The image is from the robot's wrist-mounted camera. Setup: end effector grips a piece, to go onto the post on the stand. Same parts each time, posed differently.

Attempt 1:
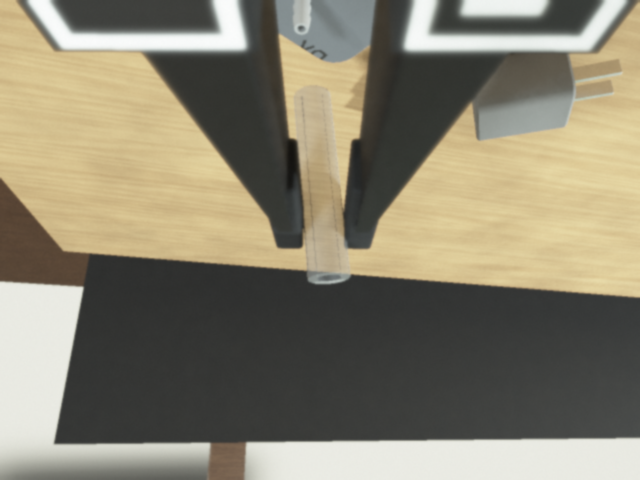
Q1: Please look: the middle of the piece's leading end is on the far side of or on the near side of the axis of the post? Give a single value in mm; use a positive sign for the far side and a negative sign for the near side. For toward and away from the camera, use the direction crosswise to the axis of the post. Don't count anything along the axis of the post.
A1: -0.4
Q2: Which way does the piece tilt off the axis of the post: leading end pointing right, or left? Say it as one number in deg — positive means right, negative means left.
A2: -5.4

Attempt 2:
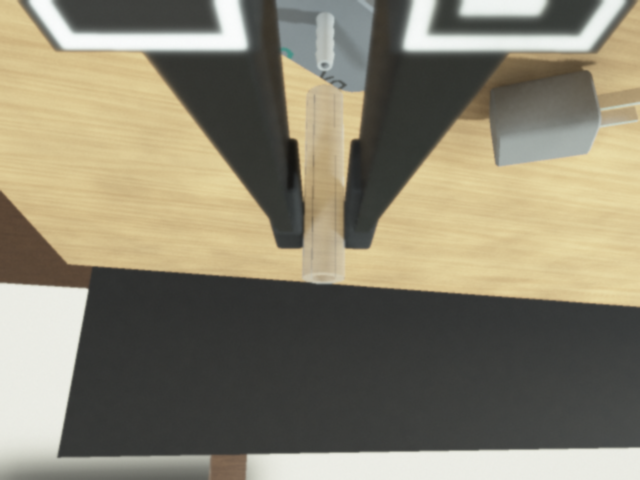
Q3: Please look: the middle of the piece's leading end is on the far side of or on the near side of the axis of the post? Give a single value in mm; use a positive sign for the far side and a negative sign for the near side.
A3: 0.0
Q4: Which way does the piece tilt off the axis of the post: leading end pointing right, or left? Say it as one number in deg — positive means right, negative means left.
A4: 0.0
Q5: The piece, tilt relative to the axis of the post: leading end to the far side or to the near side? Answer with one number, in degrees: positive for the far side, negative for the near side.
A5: 0.0

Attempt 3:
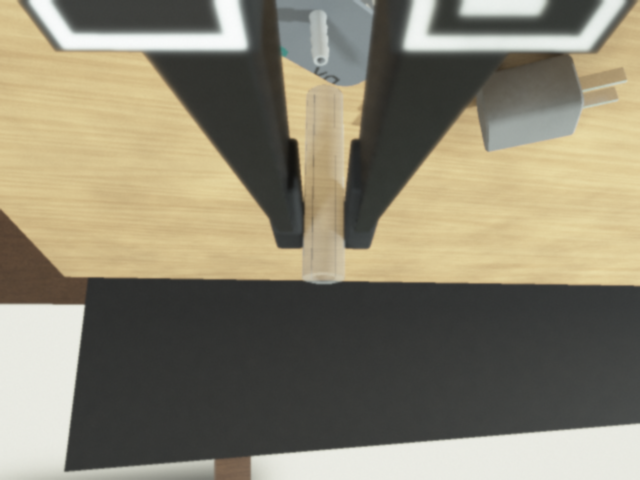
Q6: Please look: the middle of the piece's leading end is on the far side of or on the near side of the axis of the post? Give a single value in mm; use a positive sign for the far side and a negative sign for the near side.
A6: -3.9
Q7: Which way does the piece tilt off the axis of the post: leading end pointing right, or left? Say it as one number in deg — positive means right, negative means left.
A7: 3.6
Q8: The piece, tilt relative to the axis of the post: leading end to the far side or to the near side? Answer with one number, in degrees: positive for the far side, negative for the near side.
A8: 0.0

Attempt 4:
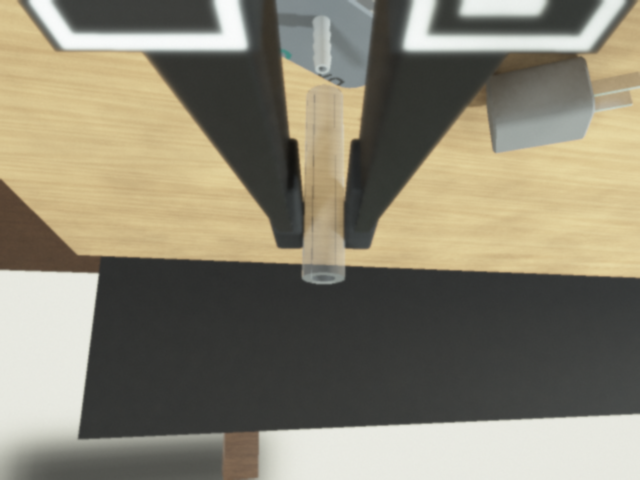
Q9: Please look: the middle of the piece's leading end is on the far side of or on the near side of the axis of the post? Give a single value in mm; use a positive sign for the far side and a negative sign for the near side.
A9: -4.3
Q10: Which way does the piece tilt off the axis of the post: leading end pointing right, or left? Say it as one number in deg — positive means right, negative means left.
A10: 1.5
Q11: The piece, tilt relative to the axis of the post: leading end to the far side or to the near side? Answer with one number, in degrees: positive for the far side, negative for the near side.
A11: 2.9

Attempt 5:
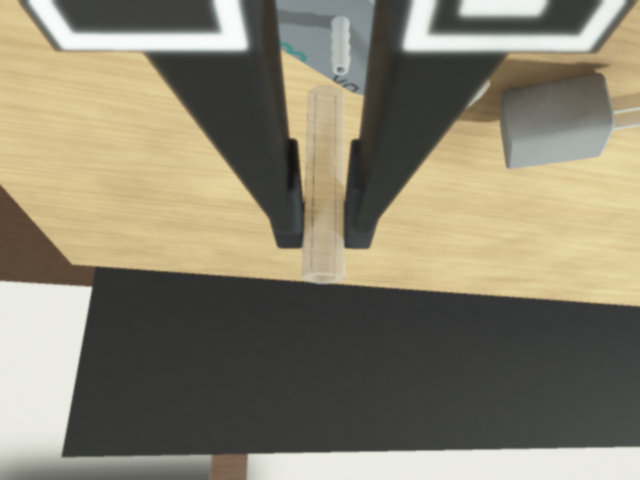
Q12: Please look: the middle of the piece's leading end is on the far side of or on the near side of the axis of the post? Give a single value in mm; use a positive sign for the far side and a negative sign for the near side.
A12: 0.2
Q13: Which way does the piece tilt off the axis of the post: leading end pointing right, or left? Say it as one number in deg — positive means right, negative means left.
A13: 0.4
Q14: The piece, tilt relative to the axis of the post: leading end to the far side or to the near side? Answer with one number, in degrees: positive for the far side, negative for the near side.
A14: 0.4
